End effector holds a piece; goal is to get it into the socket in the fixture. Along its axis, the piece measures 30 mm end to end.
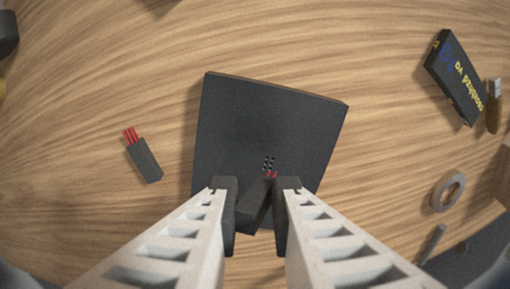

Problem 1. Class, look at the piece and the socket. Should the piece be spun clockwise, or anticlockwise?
clockwise
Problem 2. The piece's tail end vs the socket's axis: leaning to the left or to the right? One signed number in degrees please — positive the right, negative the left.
-19.0
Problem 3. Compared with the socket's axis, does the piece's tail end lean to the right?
no
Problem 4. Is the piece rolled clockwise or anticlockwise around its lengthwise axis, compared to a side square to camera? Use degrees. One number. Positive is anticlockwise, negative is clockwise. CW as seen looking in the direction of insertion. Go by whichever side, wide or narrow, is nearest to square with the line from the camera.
25.5
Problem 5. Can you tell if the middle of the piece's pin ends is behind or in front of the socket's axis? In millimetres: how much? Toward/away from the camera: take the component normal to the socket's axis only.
behind, 0.2 mm
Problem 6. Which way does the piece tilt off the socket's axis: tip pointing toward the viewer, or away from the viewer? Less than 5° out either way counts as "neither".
away
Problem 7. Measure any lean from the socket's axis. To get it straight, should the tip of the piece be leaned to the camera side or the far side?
Lean it 9.4° to the camera side.
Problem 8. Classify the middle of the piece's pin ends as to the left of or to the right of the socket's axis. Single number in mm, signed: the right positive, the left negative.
0.6
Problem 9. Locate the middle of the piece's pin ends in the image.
(272, 177)
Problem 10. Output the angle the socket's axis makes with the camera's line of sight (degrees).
30.0°
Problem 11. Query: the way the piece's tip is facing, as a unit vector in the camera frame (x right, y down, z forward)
[0.33, -0.30, 0.89]
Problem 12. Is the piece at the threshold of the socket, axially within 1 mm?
no
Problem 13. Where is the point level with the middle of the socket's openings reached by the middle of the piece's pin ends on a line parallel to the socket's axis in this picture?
(270, 163)
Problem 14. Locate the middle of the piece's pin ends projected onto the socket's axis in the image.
(270, 177)
